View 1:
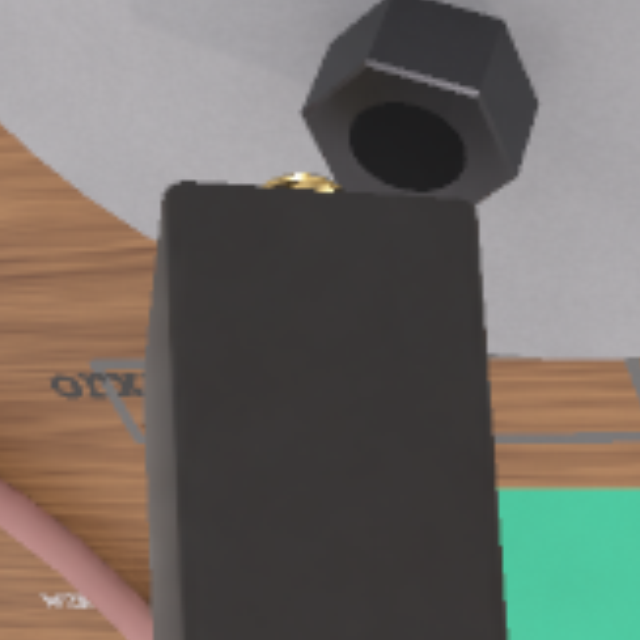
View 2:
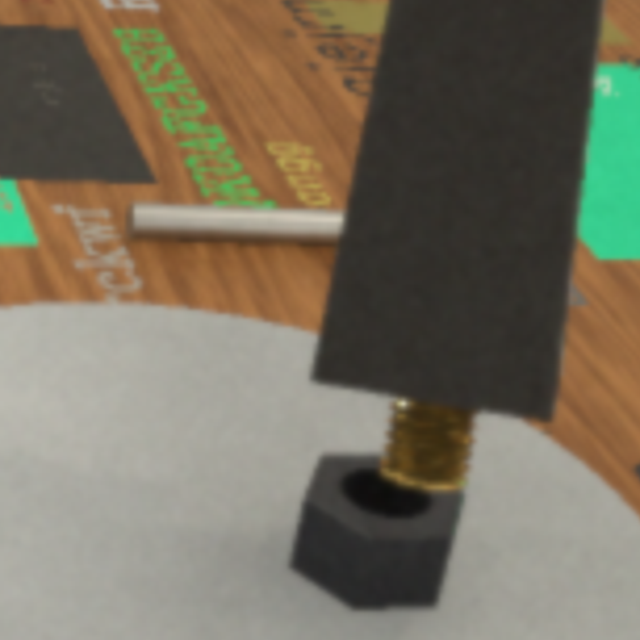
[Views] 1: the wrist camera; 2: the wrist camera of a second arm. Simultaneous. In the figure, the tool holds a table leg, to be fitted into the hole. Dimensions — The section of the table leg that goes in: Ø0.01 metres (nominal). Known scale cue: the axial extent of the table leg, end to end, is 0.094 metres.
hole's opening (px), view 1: (407, 147)
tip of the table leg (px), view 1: (299, 211)
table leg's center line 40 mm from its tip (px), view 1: (320, 597)
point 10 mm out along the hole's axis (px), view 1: (378, 227)
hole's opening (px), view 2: (386, 492)
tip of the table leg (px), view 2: (422, 479)
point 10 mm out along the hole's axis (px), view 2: (403, 419)
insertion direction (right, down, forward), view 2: [-0.11, 0.87, 0.49]
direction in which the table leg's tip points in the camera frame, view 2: [-0.12, 0.98, 0.18]
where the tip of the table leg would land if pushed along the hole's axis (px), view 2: (409, 534)
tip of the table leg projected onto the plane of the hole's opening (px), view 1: (322, 154)
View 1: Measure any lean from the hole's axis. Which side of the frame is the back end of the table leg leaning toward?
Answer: Right
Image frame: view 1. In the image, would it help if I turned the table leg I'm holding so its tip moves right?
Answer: Yes
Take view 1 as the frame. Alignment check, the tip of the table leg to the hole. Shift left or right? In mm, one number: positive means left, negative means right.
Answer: -7
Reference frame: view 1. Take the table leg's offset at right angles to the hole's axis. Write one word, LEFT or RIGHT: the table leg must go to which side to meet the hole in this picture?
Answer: RIGHT
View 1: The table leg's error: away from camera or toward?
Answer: Away from the camera.
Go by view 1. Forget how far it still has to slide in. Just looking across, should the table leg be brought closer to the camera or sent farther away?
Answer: closer
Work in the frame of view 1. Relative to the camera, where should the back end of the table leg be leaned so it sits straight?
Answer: Away from the camera
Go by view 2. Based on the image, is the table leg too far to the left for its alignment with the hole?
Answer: No
